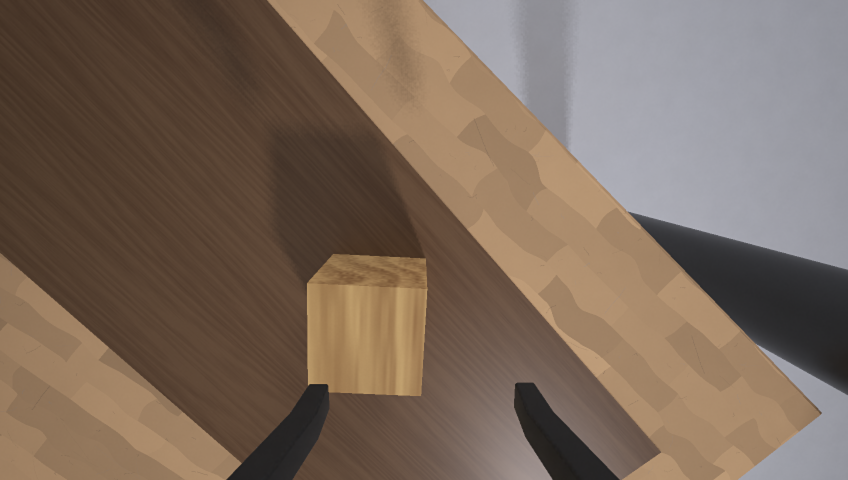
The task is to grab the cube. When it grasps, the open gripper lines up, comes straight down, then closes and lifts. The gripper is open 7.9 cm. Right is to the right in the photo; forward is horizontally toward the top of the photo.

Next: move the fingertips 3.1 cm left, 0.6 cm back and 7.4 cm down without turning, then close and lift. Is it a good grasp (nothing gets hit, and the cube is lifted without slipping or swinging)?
Yes.
